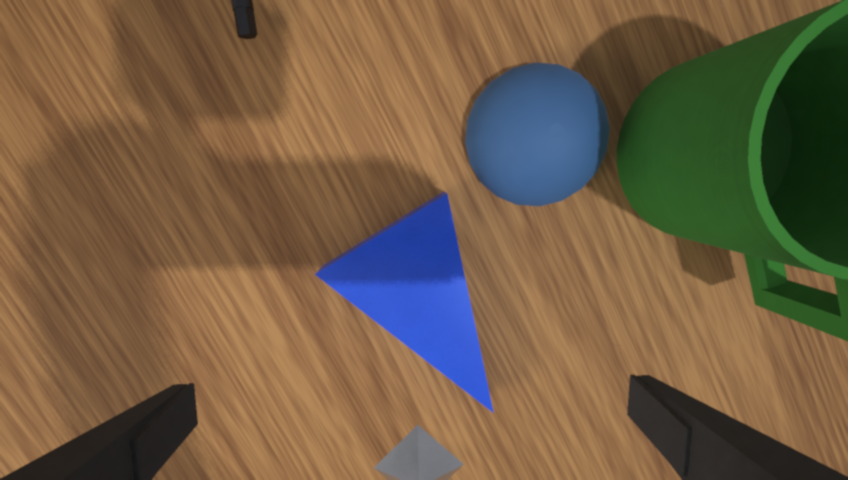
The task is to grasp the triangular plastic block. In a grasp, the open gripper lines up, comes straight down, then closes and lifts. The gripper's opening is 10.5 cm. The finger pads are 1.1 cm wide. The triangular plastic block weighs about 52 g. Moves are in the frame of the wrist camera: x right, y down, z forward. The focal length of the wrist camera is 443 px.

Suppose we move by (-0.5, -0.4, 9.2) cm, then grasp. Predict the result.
It's held firmly, and lifts cleanly.

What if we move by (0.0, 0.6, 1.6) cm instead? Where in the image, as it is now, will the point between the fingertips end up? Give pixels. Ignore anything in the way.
(416, 399)

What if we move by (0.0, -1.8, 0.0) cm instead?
(413, 323)

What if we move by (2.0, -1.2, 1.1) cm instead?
(491, 340)

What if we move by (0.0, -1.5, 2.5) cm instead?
(416, 320)

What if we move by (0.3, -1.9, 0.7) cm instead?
(425, 315)

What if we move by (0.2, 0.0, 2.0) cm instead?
(424, 374)

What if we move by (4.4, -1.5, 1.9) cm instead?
(569, 322)
